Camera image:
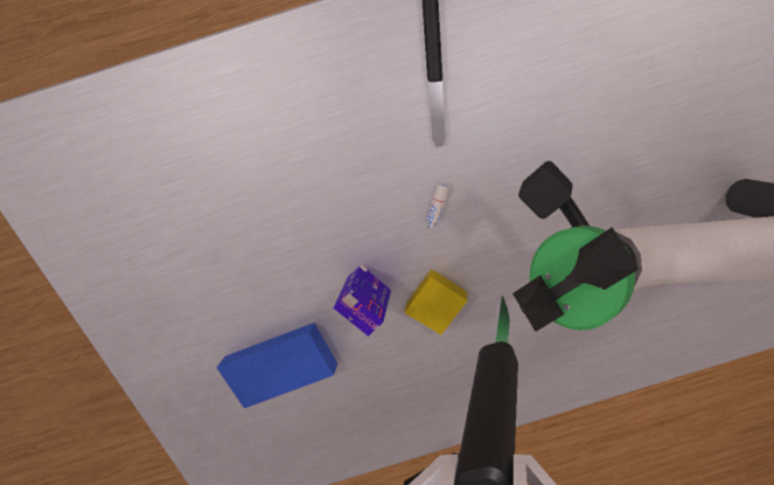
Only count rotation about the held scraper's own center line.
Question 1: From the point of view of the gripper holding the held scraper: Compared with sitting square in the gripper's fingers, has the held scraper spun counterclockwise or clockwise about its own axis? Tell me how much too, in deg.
18° counterclockwise
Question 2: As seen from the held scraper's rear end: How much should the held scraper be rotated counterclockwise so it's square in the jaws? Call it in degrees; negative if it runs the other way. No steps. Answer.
-18
